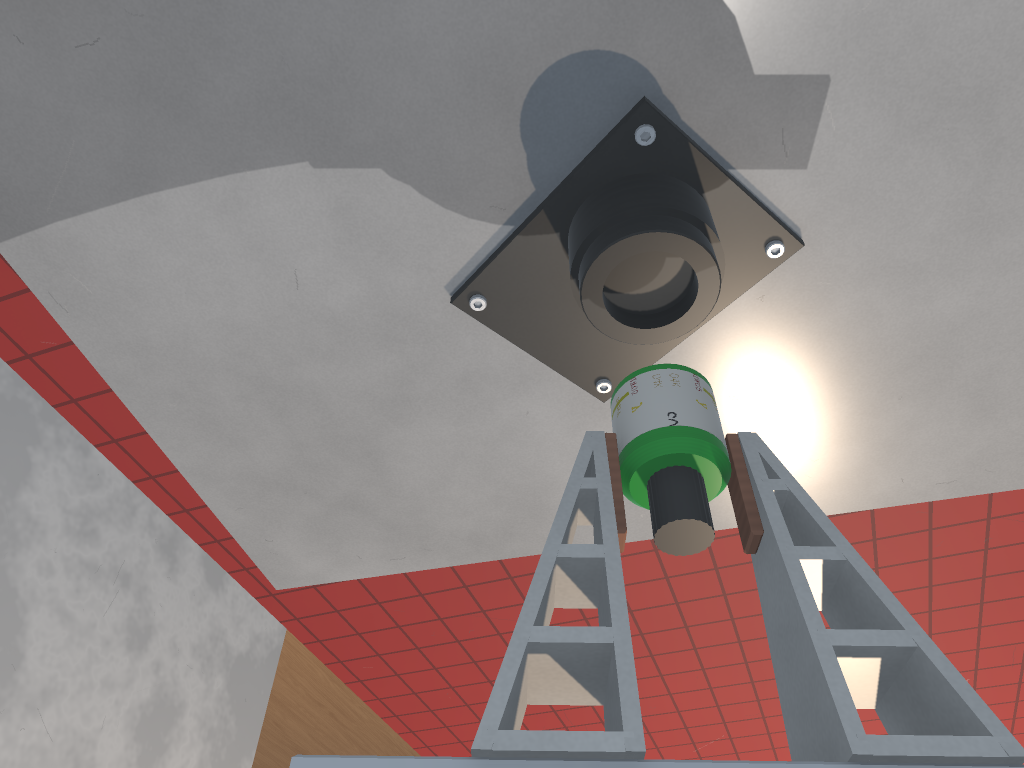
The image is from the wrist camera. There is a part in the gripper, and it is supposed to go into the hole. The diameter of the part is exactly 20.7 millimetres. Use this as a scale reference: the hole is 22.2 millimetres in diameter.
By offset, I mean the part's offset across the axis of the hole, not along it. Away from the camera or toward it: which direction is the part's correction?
Toward the camera.

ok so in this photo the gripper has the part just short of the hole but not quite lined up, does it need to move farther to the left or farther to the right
farther to the right

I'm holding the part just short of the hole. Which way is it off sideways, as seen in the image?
Left.
